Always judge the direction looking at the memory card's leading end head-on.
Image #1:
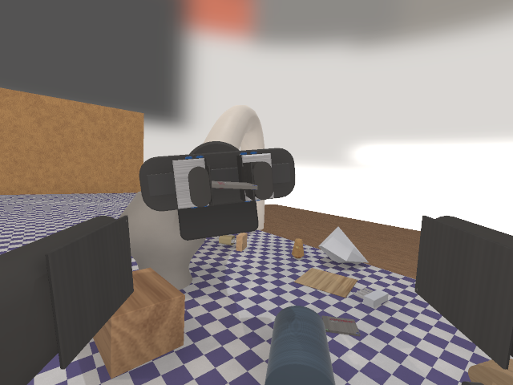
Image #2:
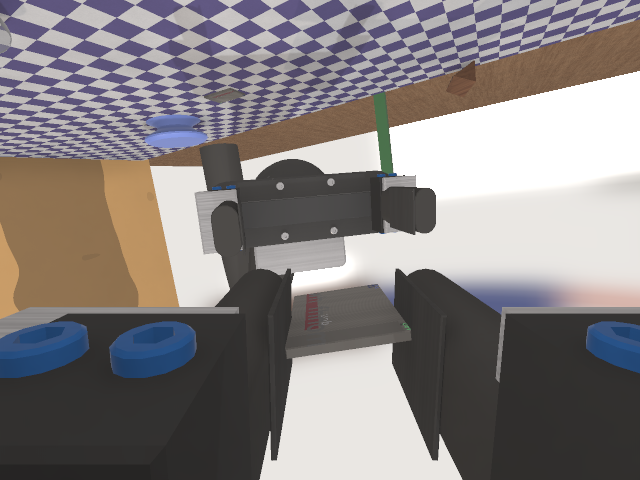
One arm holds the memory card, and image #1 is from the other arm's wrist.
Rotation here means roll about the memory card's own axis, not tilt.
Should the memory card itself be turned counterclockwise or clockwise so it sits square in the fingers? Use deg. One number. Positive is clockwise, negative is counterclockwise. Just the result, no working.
-8
